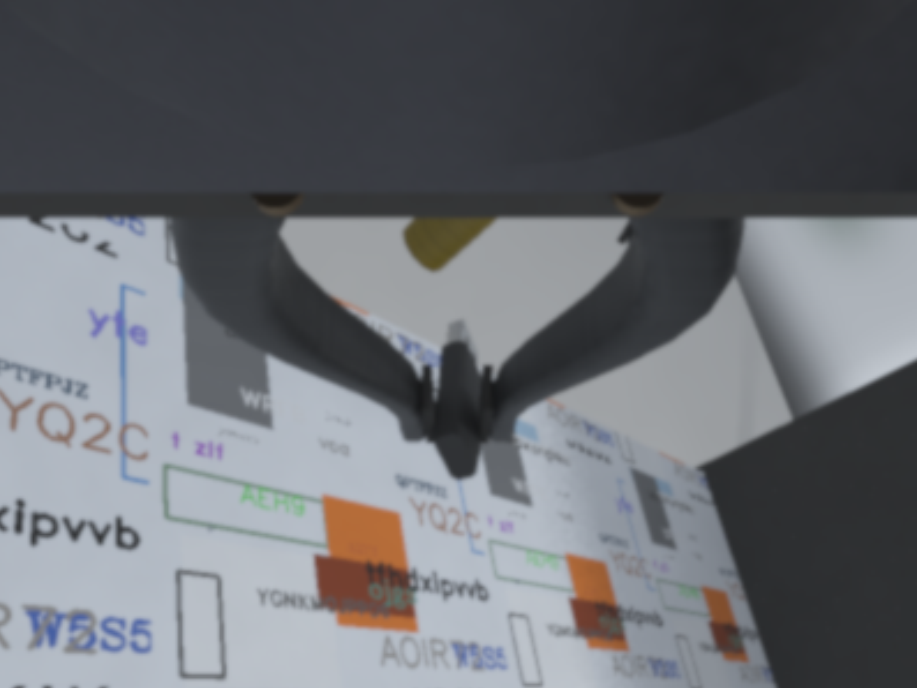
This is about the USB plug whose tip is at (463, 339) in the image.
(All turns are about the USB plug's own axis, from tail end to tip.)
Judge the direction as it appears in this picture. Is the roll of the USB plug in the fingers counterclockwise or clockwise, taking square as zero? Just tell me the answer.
Counterclockwise

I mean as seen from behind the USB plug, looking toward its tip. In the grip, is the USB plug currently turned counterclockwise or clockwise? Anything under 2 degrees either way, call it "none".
Counterclockwise

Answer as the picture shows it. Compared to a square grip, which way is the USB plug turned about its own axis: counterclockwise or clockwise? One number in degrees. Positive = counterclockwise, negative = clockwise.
21

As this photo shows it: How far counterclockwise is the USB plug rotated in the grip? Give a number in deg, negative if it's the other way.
21
